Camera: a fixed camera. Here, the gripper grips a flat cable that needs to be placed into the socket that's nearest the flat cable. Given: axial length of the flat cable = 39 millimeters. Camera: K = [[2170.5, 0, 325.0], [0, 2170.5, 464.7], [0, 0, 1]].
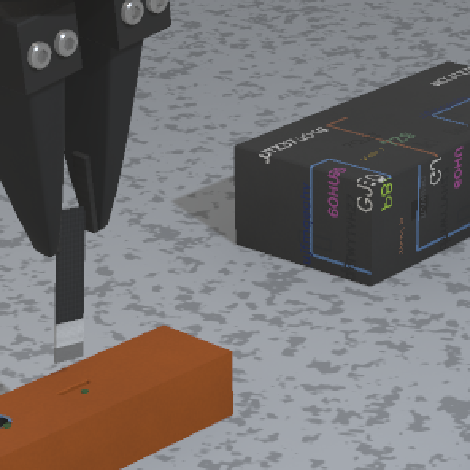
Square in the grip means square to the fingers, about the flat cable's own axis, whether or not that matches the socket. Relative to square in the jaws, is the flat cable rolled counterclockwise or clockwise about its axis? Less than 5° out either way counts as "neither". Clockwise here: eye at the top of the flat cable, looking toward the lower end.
neither
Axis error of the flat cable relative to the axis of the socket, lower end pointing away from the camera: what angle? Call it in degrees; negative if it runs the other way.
-7
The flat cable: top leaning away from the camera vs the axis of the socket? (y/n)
yes
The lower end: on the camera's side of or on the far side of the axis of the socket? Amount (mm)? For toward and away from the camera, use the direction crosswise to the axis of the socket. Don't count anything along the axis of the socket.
far side, 1.3 mm
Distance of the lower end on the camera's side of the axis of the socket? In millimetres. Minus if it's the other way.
-1.3
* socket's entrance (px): (74, 387)
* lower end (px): (68, 359)
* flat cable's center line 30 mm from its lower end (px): (70, 243)
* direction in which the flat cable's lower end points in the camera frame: [-0.05, 0.94, 0.34]
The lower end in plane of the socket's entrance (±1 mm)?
no
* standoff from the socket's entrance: 7.2 mm
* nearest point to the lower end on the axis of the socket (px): (72, 361)
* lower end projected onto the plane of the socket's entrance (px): (70, 385)
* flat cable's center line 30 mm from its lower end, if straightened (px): (62, 248)
